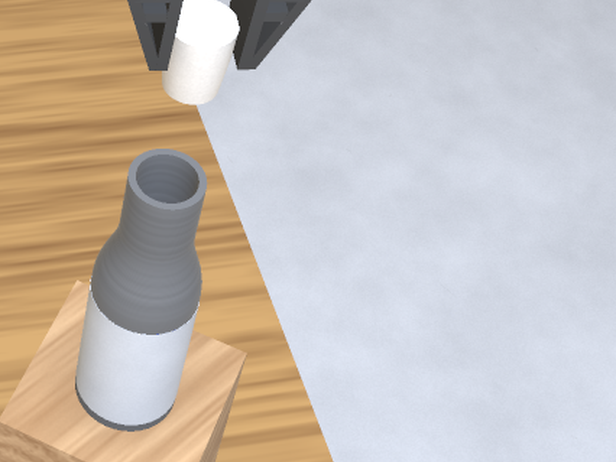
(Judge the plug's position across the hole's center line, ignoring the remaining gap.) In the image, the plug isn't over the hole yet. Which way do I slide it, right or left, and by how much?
Left, 1 mm
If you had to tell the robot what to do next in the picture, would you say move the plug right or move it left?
I'd say move it left.
